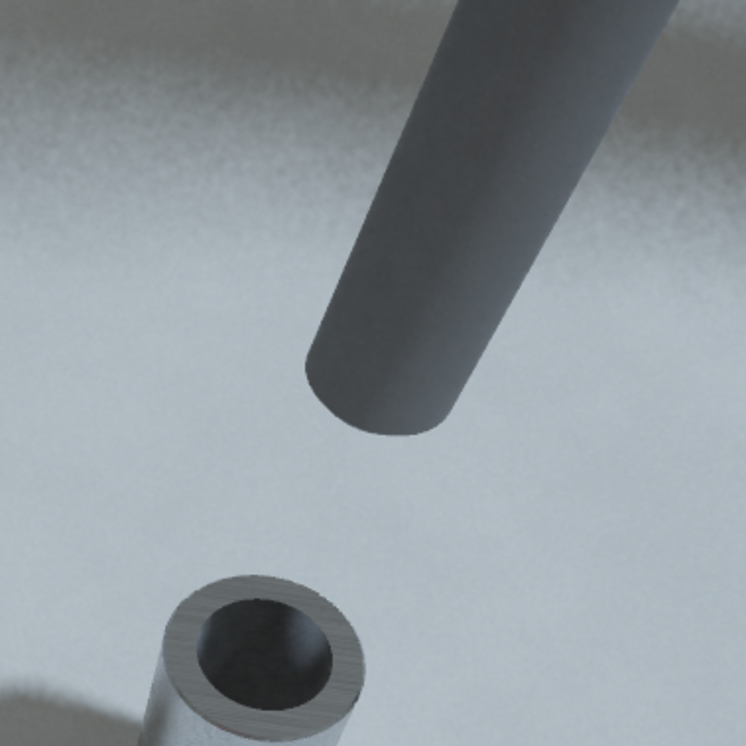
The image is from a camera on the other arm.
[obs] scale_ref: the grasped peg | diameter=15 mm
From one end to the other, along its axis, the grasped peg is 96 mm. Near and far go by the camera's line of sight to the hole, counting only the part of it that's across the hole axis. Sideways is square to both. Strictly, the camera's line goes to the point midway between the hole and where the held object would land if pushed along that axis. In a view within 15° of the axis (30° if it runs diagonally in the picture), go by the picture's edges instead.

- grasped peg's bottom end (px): (373, 393)
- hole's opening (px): (264, 653)
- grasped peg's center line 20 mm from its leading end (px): (453, 228)
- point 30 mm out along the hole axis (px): (319, 495)
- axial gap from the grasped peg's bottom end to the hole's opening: 44.9 mm
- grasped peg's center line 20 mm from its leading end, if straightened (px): (432, 230)
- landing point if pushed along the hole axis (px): (279, 650)
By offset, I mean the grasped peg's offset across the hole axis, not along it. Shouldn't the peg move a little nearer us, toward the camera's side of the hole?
Yes
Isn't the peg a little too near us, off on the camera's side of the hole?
No
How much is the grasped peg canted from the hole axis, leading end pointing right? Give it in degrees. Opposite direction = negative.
-5
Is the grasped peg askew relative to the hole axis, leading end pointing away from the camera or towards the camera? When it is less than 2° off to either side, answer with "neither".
towards
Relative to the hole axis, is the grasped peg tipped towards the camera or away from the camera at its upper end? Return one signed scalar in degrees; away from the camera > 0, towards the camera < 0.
+3
